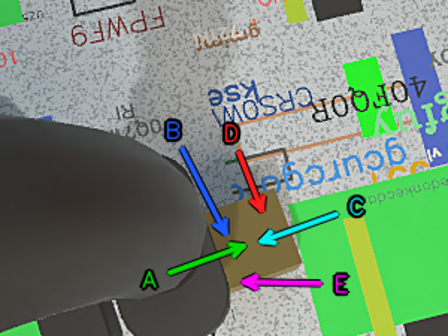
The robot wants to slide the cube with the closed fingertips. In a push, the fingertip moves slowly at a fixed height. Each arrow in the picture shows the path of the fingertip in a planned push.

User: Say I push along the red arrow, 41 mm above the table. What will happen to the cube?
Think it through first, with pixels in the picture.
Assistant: The push goes from [238, 152] to [261, 210].
In the picture, it goes mostly down.
The center of mass is at [250, 243].
The push's line passes right of the center of mass.
Pushing down, right of the center of mass, turns it clockwise.
Answer: It slides, and turns clockwise by about 15° (seen from above).
